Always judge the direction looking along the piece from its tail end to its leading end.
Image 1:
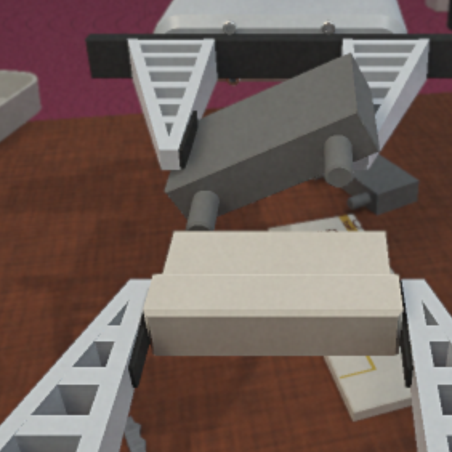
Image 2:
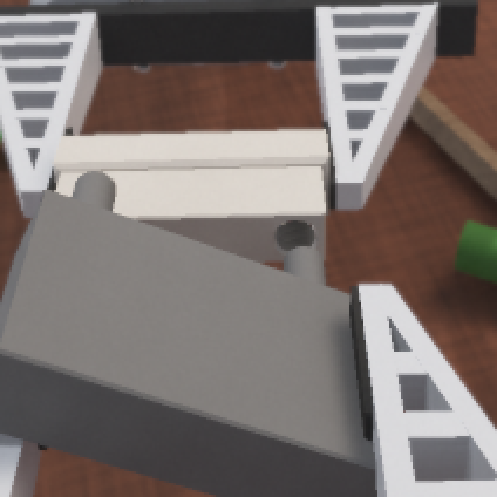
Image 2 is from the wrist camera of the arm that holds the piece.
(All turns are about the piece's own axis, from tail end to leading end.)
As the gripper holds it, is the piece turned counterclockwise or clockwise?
Clockwise
